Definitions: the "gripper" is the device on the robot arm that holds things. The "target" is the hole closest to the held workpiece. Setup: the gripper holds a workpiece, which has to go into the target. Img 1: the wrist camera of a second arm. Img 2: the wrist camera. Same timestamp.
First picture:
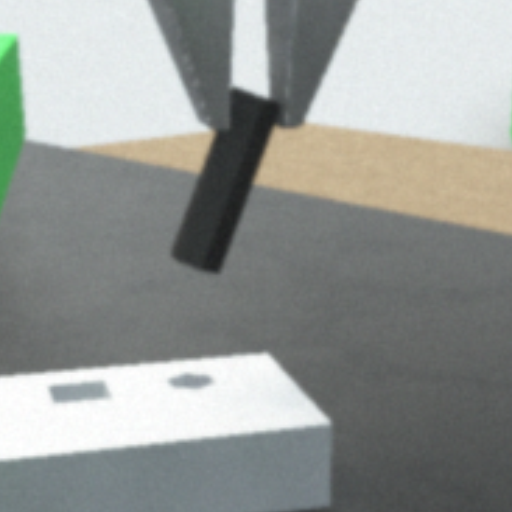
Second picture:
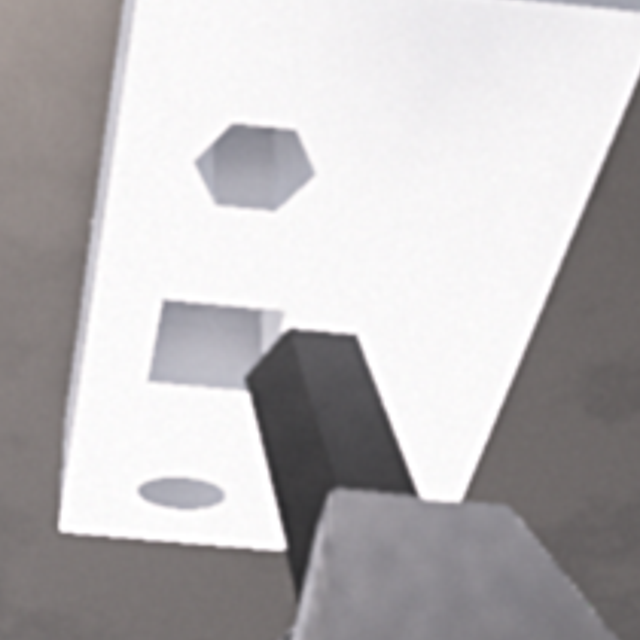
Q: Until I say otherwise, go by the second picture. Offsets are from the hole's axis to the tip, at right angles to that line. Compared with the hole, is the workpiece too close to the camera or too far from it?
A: Too far

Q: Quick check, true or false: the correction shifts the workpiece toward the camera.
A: True

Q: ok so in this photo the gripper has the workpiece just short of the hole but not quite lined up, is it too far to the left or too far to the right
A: too far to the right

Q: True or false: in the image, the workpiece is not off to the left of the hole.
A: True

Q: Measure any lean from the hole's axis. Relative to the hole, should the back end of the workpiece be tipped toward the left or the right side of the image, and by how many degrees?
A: Toward the left side, 6 degrees

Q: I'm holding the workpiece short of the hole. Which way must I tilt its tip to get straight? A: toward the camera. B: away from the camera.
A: A

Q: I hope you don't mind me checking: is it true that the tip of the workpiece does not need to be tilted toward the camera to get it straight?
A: No
